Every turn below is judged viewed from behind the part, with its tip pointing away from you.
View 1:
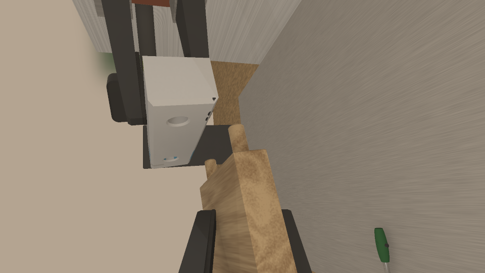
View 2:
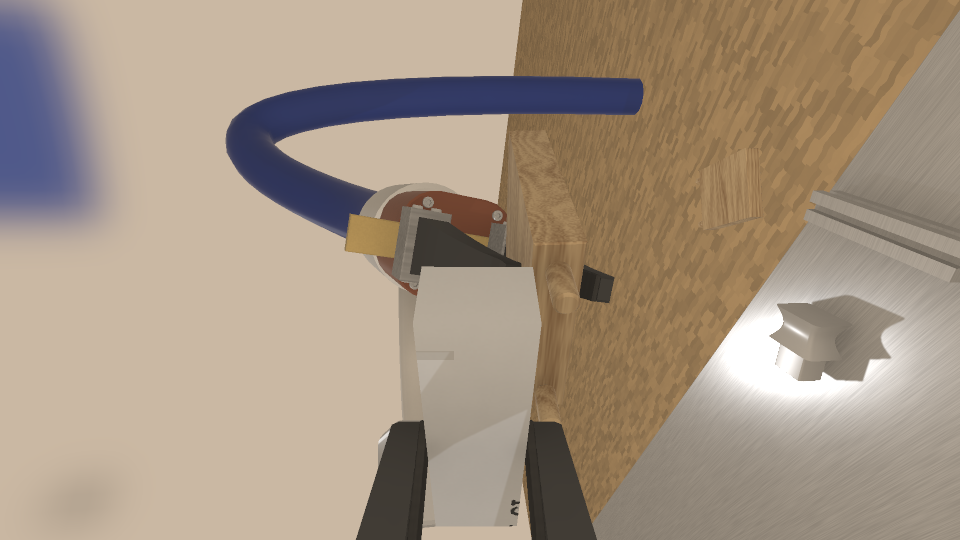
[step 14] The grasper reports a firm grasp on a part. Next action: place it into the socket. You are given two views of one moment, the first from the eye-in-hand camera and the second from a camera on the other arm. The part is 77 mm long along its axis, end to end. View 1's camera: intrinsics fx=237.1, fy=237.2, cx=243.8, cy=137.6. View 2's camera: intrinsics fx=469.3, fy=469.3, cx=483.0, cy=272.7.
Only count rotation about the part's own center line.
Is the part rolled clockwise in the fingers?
yes

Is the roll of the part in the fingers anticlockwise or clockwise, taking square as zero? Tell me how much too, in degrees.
21° clockwise
